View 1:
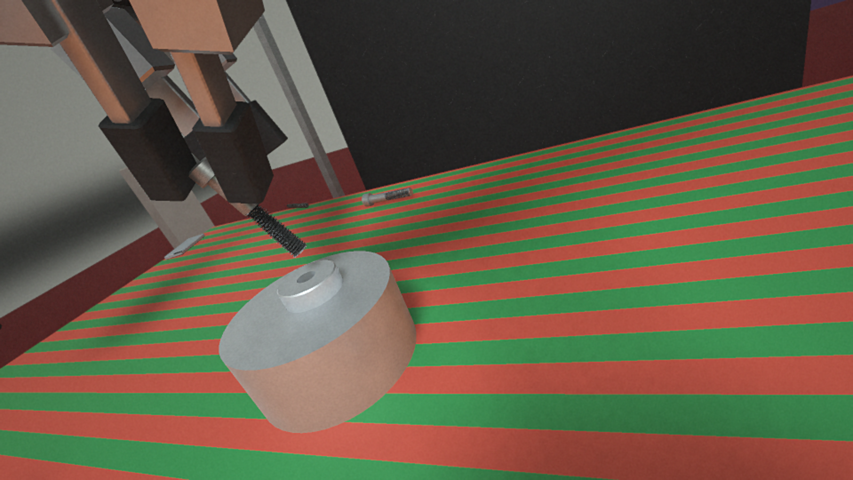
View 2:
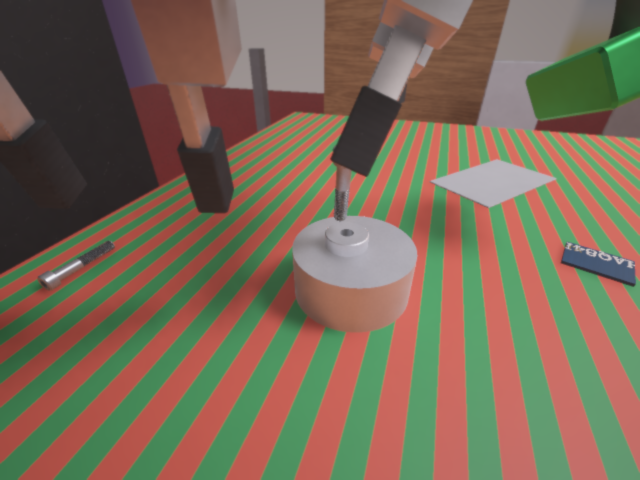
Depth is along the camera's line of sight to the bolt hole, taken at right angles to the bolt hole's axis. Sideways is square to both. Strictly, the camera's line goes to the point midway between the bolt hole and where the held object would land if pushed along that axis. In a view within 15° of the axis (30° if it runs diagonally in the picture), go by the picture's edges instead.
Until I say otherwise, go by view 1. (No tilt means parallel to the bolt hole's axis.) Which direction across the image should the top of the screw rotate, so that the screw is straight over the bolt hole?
Right
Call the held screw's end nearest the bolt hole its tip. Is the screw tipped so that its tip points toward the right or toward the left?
Its tip points toward the right.
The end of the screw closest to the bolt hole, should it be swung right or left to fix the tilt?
It should be swung left.
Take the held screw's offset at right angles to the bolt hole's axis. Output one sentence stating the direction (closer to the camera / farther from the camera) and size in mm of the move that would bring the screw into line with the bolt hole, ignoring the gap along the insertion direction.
Move it 2.5 mm closer to the camera.
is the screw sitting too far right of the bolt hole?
yes
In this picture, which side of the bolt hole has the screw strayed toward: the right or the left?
It has strayed toward the right.
